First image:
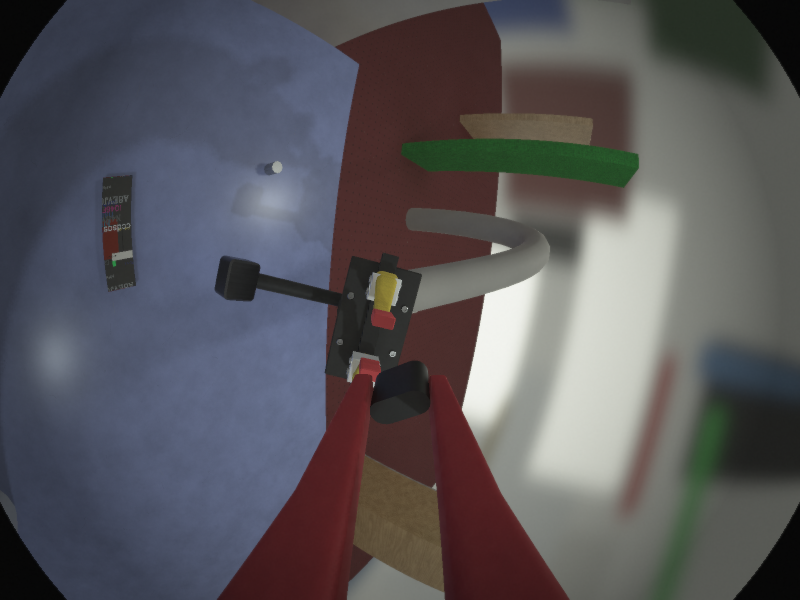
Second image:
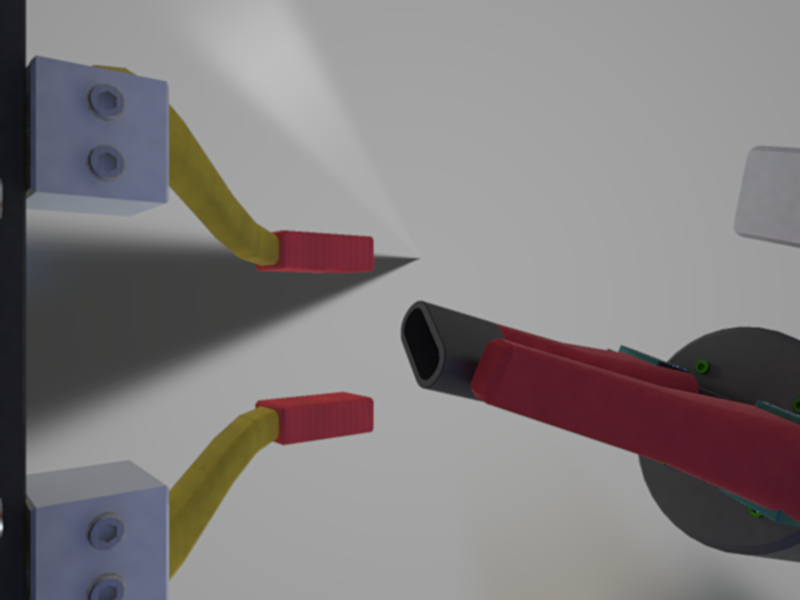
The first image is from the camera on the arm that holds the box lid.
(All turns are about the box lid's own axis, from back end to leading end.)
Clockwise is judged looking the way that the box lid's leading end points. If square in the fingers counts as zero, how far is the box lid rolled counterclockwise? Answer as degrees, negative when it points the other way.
26
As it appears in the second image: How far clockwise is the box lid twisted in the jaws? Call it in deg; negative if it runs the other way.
26
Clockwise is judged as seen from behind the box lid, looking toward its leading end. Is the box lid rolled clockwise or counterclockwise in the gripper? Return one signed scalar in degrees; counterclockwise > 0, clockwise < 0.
26
